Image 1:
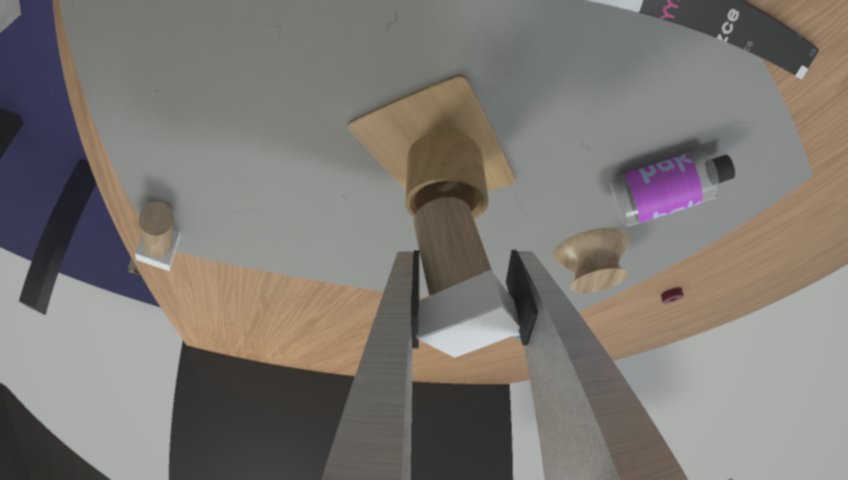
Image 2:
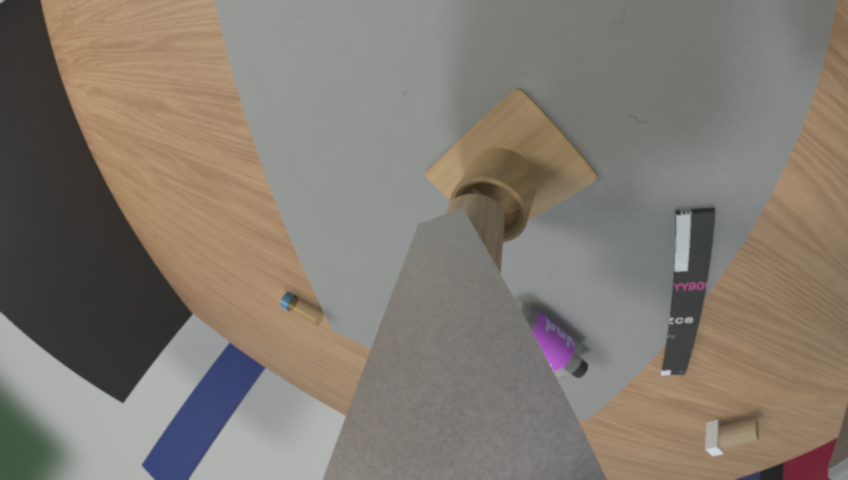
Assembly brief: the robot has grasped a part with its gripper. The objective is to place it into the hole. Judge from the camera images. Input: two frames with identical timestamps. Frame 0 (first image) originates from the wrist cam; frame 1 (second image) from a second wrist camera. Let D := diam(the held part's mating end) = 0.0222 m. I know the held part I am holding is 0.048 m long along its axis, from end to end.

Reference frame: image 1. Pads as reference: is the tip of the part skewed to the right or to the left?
left
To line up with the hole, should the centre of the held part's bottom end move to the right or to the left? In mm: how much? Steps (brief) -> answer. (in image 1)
Tip at [442, 218], hole at [447, 204]
Gap along the axis ≈ 4.2 mm
Pushed straight in, it lands at [442, 209]
Its miss has a component of 5.3 px to the left
Scale that way ≈ 2.62 px/mm
Offset = 5.3 / 2.62 = 2.0 mm
=> right, 2.0 mm
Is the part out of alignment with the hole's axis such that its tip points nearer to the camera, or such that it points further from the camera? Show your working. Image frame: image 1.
If it were straight, the part would be seen about 57° from end-on
It's seen about 49° from end-on
Its rear end leans 57 - 49 = 8° nearer to the camera, so its tip points further from the camera
=> further
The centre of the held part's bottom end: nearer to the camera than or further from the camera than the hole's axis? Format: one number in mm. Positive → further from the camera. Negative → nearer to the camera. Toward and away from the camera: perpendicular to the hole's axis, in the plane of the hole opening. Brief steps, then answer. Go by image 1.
Image 1: tip at [442, 218], hole at [447, 204]
Image 2: tip at [475, 215], hole at [487, 212]
Let g be the gap along the axis, d the offset away from image 1's camera, and s the offset to the right in image 1
s ≈ -2.0 mm
In image 1 it looks 5.2 mm out along the axis: 0.82 g + 0.58 d + 0.01 s = 5.2
In image 2 it looks -3.7 mm across the axis (right is positive): -0.74 d + 0.67 s = -3.7
Solving: g = 4.1 mm, d = 3.2 mm
=> 3.2
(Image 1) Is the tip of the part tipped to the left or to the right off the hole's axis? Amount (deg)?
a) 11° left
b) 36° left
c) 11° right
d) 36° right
a
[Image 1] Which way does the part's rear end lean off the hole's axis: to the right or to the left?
right
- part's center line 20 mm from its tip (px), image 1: [454, 261]
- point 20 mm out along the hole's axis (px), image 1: [449, 251]
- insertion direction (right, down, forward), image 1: [0.00, -0.87, 0.49]
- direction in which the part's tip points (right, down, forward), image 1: [-0.18, -0.77, 0.61]
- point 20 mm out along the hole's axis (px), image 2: [471, 246]
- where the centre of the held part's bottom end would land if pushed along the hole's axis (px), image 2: [478, 209]
